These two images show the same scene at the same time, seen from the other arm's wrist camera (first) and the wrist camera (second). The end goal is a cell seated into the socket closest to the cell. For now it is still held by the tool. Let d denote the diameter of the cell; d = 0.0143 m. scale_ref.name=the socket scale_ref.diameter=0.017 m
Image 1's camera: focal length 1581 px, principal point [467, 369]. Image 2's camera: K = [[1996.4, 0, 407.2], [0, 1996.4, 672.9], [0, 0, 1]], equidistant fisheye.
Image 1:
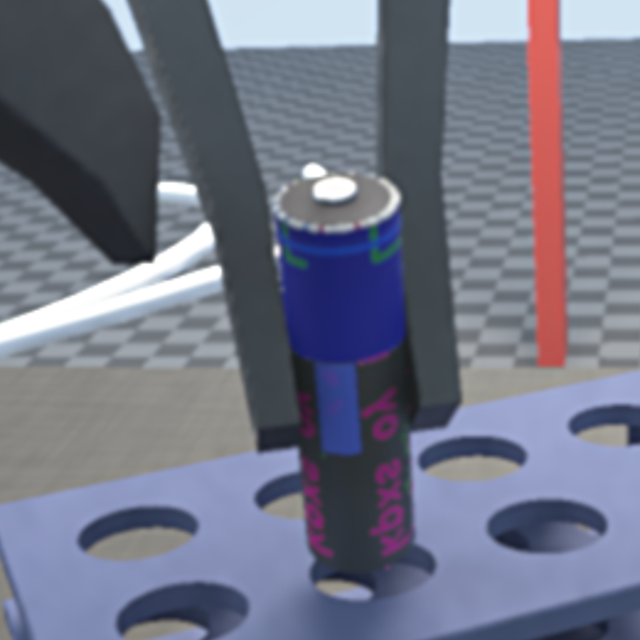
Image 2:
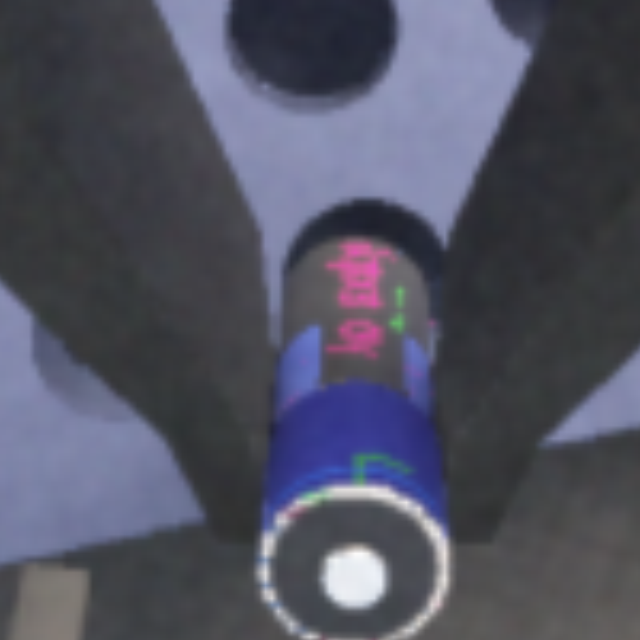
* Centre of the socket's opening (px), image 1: [372, 567]
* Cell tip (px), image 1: [361, 539]
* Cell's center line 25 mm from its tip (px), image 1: [349, 380]
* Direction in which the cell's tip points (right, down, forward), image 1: [0.02, 0.84, 0.55]
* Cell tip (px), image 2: [354, 304]
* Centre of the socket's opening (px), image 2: [367, 283]
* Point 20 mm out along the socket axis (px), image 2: [372, 325]
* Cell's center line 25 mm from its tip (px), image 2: [354, 420]
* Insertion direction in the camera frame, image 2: [-0.04, -0.38, 0.93]
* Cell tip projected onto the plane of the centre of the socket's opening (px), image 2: [353, 294]
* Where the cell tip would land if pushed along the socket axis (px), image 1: [364, 573]
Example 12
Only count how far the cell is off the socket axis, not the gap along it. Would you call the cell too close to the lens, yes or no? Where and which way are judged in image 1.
Yes
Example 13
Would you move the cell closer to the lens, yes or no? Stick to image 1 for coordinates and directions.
No
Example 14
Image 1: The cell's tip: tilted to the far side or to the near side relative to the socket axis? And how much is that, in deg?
12 degrees to the far side
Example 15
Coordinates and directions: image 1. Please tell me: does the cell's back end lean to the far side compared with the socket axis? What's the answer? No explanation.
No
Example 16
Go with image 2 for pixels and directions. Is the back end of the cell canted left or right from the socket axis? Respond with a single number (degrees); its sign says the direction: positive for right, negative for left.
-1
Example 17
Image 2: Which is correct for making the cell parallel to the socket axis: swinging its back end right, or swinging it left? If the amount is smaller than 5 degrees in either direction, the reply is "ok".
ok
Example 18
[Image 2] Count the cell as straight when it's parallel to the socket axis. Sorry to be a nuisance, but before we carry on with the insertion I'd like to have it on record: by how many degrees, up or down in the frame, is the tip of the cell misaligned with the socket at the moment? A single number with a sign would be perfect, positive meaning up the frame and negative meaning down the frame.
+12°
